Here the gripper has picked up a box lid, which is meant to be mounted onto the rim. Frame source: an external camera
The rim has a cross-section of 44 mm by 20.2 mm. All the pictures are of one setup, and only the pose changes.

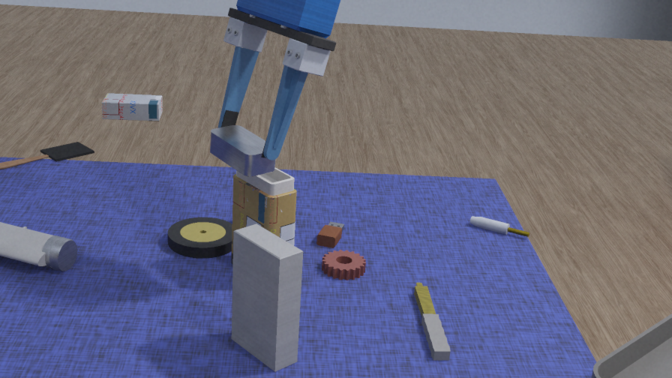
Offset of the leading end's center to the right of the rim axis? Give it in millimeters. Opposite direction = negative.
-16
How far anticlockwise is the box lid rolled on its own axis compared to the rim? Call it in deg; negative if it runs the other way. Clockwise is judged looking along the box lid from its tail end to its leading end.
0
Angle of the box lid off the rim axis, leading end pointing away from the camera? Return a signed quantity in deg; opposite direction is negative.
3
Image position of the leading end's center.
[241, 160]
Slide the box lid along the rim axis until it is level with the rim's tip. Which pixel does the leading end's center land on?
[241, 176]

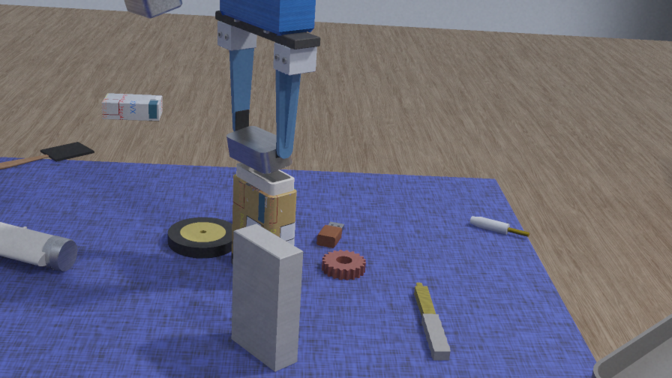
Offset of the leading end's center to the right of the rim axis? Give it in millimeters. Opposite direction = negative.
-4
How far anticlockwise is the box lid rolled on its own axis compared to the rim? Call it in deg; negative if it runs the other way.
-1
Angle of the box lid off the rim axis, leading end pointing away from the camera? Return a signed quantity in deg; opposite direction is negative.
3
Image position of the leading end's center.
[260, 159]
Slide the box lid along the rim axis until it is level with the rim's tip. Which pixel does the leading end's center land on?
[259, 170]

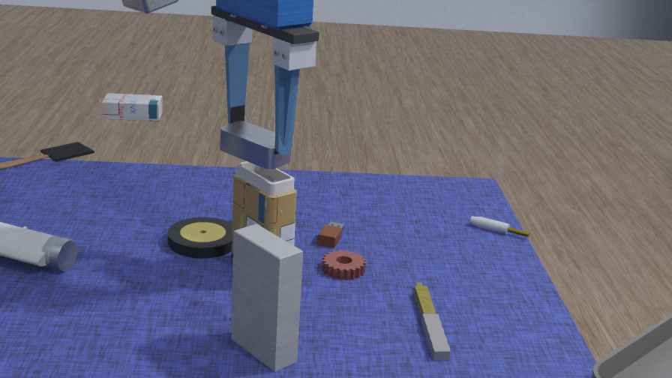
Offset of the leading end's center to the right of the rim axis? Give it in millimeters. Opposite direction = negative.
-7
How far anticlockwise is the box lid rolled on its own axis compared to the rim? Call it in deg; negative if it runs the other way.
14
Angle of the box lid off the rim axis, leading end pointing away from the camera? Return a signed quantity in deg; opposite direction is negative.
3
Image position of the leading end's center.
[254, 155]
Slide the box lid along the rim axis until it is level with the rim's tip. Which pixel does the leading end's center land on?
[254, 171]

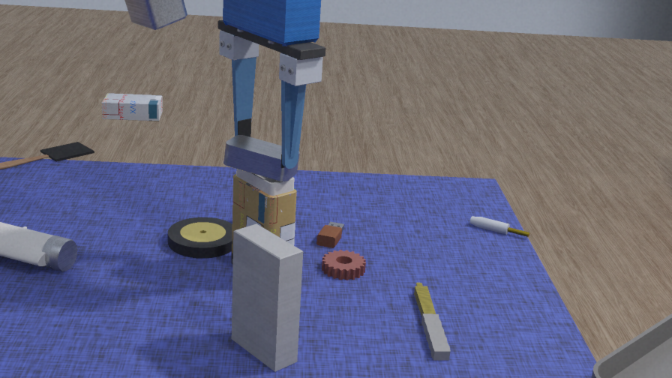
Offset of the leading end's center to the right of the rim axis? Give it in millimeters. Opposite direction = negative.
-3
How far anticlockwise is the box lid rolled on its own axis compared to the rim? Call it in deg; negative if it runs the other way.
30
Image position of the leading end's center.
[260, 168]
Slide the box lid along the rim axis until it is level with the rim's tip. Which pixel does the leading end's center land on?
[260, 172]

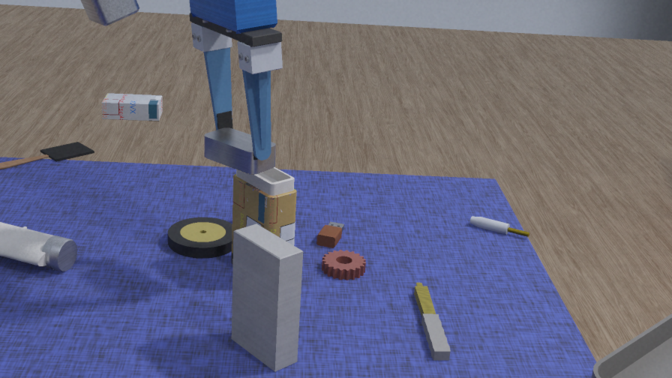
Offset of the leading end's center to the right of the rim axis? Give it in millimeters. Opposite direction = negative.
-17
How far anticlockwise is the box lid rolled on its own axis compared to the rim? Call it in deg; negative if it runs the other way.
11
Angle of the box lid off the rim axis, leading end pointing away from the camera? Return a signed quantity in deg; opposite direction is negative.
0
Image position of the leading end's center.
[239, 161]
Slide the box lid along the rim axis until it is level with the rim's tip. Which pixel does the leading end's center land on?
[239, 177]

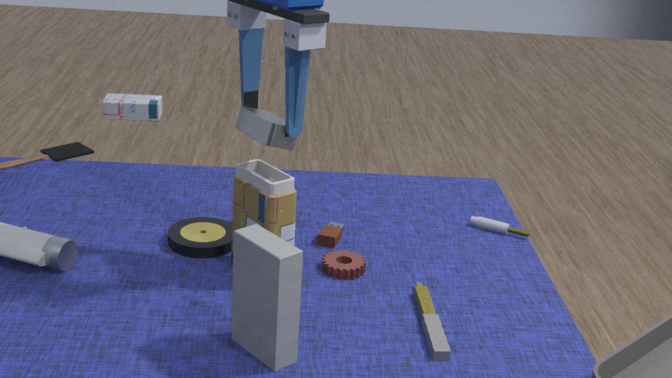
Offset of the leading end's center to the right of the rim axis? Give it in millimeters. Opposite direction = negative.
-2
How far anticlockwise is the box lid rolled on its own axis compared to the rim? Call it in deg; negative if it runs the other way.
-8
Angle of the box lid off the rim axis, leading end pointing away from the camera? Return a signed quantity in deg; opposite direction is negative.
-10
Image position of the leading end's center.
[263, 138]
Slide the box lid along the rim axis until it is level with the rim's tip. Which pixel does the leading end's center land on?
[262, 169]

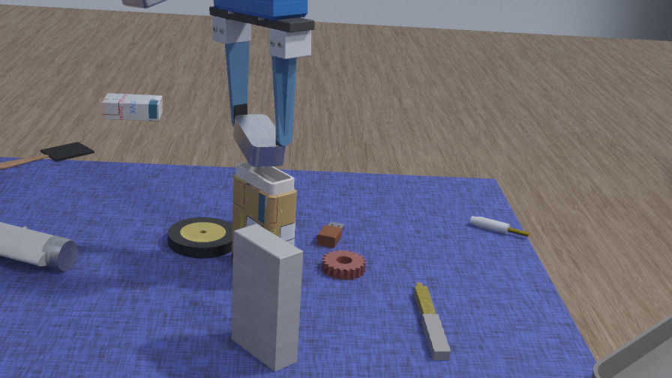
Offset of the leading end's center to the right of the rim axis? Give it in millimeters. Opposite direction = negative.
-6
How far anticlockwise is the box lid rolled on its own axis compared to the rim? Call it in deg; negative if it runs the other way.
-18
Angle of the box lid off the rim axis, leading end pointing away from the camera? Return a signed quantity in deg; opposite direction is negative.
7
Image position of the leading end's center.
[257, 150]
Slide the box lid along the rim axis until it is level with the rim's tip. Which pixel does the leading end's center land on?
[257, 167]

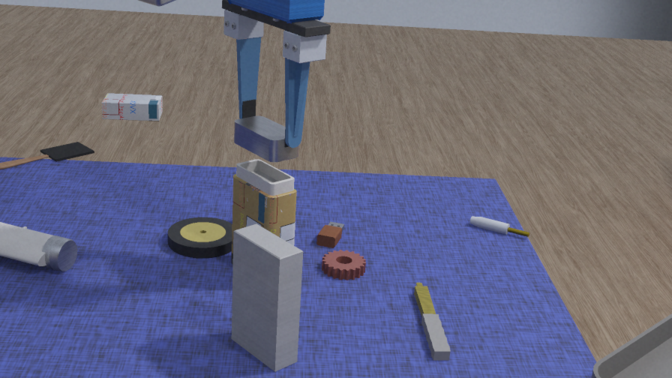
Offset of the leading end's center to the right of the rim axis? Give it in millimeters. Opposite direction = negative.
0
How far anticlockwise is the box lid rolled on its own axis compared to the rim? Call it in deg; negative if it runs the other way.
0
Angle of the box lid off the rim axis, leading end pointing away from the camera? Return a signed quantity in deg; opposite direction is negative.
0
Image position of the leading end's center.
[265, 149]
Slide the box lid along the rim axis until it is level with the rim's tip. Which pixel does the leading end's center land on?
[265, 171]
